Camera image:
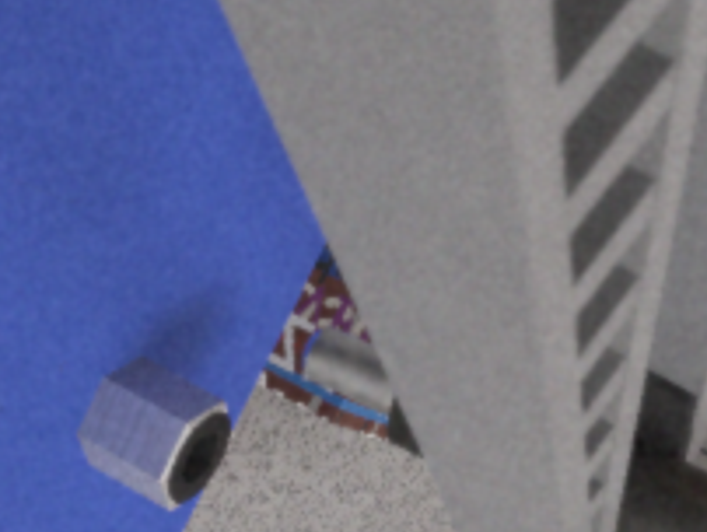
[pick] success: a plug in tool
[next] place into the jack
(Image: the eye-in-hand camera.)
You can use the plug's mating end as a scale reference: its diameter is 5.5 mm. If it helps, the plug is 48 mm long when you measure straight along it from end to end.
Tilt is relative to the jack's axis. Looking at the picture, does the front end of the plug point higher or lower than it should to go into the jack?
lower
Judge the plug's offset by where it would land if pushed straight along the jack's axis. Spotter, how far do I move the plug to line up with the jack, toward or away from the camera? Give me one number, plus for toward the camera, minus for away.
-11.5 mm
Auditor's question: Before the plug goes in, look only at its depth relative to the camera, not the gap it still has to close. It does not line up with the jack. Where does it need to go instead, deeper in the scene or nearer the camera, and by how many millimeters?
Deeper in the scene, 11.5 mm
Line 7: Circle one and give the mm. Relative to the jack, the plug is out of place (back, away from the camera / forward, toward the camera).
Forward, toward the camera, 11.5 mm
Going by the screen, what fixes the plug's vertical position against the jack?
Bring it lower
